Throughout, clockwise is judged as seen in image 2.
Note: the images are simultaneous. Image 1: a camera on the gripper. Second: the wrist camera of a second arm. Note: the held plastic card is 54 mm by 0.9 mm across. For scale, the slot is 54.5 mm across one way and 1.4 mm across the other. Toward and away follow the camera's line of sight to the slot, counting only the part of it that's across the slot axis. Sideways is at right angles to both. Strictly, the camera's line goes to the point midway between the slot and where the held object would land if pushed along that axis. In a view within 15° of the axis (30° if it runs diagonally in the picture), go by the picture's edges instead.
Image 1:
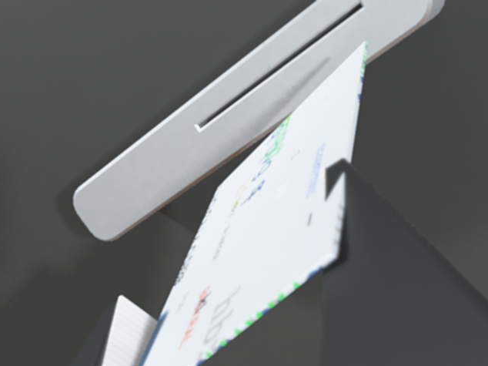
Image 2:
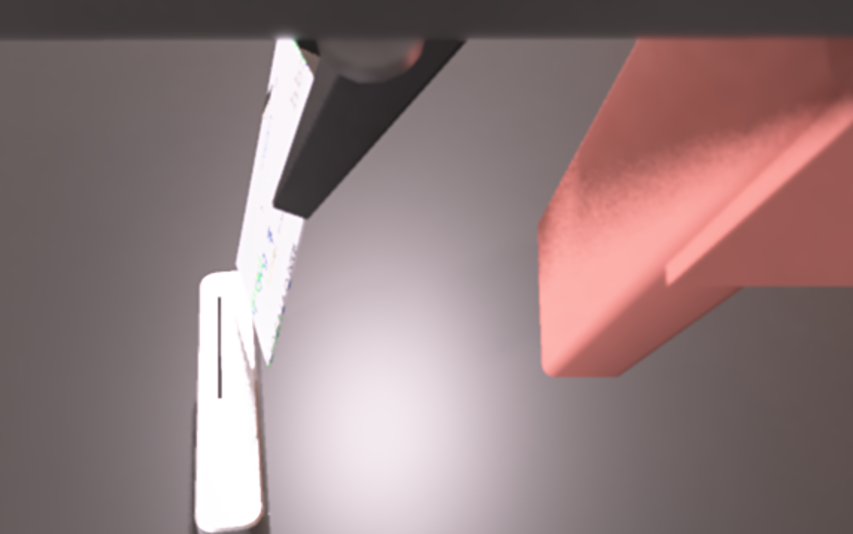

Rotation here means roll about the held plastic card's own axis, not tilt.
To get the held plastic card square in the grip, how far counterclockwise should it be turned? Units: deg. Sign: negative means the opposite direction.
-10
